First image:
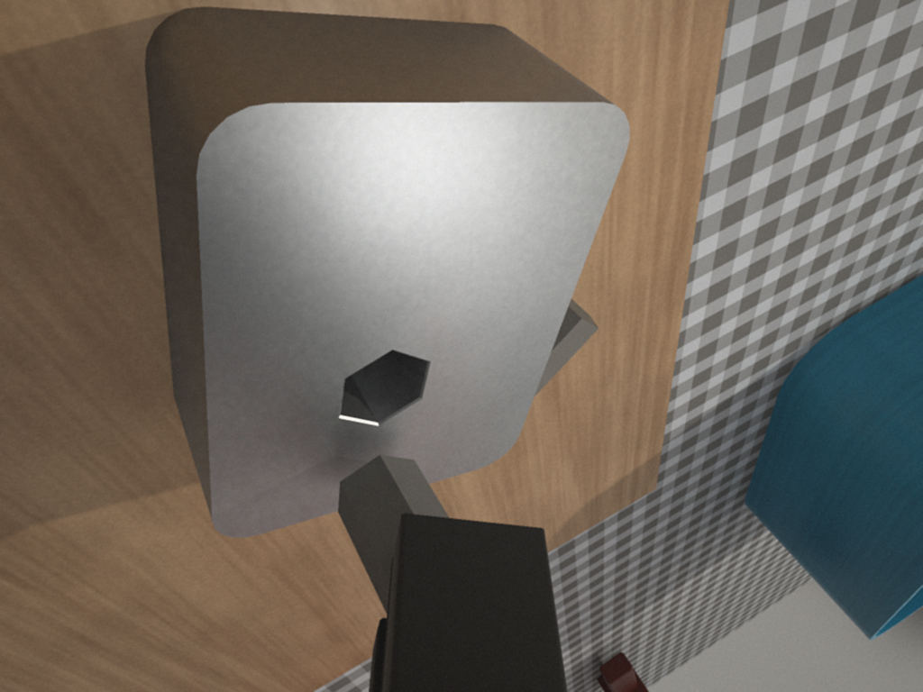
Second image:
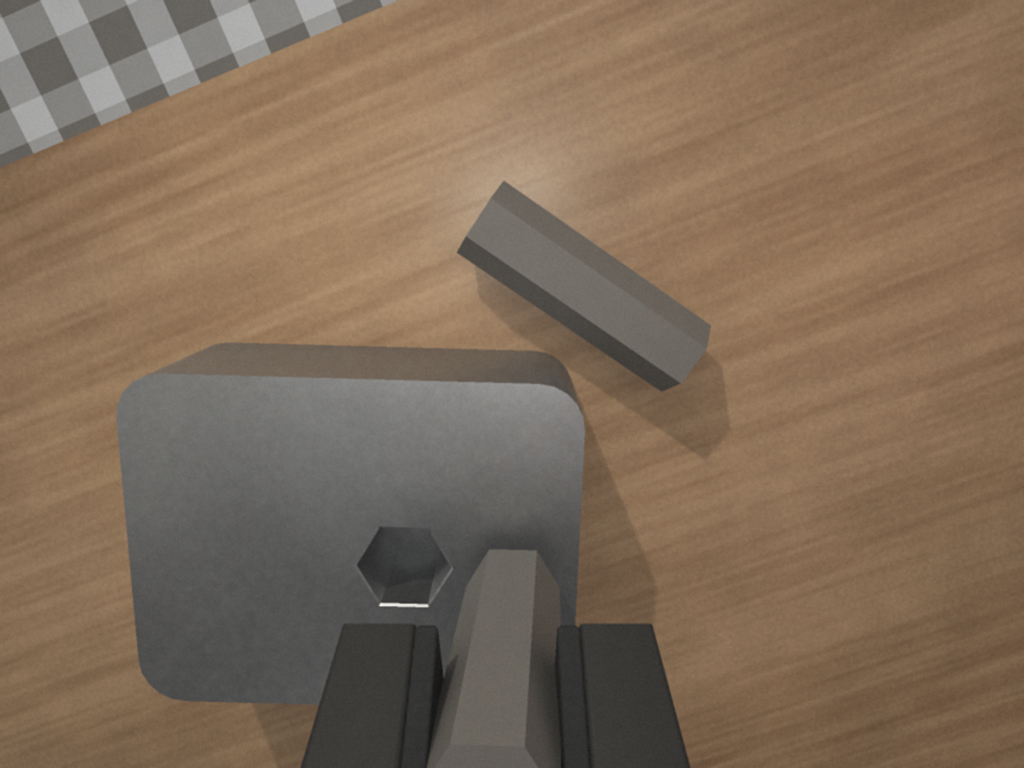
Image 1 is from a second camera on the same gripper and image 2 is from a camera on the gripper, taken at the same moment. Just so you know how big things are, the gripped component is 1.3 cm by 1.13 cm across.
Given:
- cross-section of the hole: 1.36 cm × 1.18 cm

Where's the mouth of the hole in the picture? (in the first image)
[385, 389]
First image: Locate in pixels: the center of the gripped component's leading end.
[376, 485]
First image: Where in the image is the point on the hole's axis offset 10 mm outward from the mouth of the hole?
[417, 443]
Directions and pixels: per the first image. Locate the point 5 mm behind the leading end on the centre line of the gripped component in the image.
[390, 511]
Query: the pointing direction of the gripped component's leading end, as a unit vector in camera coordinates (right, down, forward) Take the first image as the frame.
[-0.47, -0.60, 0.65]
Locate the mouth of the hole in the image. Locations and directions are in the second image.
[403, 567]
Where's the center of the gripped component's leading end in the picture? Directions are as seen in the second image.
[513, 587]
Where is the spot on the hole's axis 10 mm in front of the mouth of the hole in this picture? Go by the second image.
[392, 602]
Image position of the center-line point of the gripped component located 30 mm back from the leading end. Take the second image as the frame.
[496, 730]
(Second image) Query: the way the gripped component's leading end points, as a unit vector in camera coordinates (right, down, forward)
[0.06, -0.22, 0.97]
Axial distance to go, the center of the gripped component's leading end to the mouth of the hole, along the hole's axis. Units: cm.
0.4 cm
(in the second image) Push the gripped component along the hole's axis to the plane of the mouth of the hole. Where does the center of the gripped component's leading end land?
[513, 575]
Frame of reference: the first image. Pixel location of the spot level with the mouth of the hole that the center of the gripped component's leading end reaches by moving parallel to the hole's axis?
[366, 466]
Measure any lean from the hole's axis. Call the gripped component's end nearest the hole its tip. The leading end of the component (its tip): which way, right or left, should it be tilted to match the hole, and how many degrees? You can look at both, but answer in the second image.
Left, 3°
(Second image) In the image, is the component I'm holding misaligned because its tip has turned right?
Yes
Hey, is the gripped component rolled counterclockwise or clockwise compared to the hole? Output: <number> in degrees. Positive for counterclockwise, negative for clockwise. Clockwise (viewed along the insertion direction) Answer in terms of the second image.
2
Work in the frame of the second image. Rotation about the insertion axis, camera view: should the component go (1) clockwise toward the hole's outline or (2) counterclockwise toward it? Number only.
1
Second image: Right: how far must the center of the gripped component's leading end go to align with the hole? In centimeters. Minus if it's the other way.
-1.6
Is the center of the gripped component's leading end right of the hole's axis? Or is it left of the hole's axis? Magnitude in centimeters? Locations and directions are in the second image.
right, 1.6 cm
